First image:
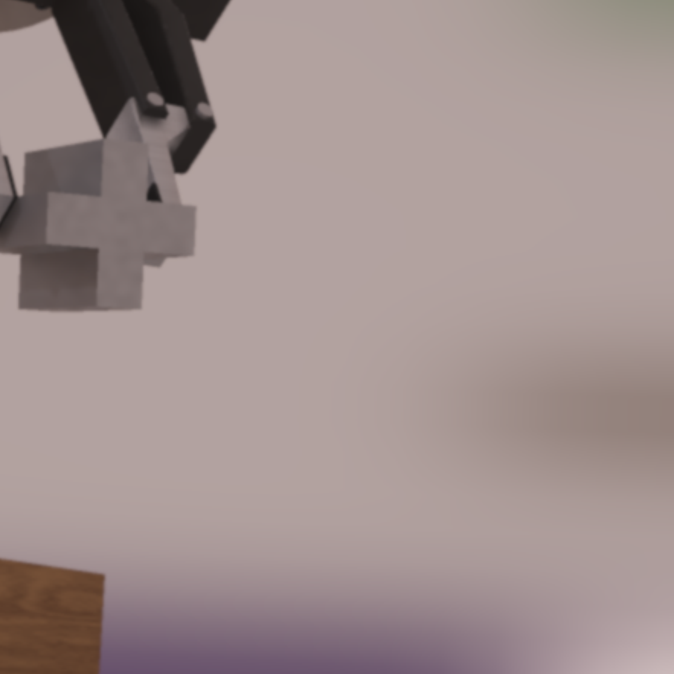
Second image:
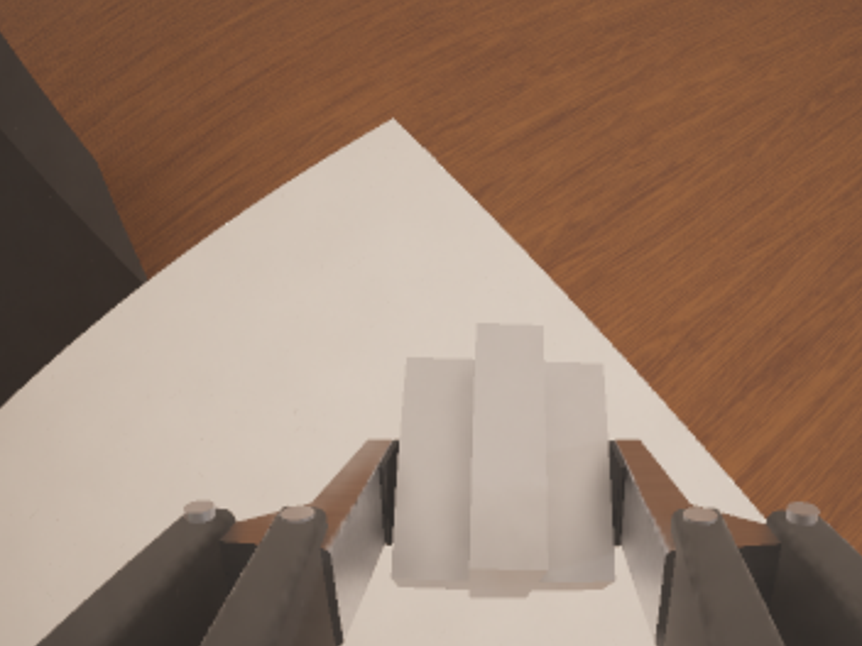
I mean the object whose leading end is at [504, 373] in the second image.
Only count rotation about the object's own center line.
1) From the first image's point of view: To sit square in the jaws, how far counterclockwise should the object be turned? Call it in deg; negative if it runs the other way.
-4
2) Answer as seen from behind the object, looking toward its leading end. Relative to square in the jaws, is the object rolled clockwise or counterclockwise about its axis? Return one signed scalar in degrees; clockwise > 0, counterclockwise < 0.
+4
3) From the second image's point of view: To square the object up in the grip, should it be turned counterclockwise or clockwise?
Counterclockwise
